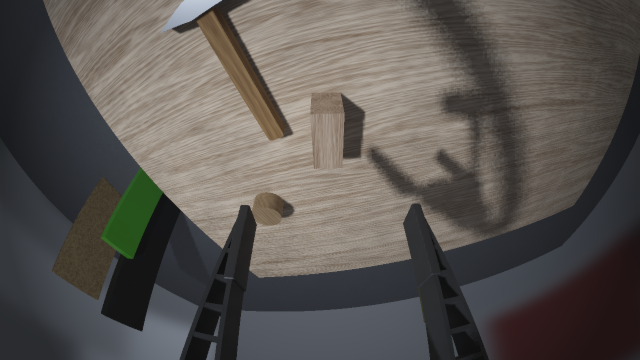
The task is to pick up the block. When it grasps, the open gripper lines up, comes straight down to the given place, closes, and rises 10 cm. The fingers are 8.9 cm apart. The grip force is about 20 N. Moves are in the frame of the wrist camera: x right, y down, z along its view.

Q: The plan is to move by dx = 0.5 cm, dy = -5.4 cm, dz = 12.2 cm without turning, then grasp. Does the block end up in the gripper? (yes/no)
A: no

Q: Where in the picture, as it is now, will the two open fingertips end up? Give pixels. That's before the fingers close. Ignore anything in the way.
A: (289, 149) and (370, 148)

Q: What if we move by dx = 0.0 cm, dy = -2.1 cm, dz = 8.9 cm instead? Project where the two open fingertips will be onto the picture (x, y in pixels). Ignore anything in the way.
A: (279, 178) and (373, 178)

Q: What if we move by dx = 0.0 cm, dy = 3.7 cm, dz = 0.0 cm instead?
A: (256, 275) and (402, 272)
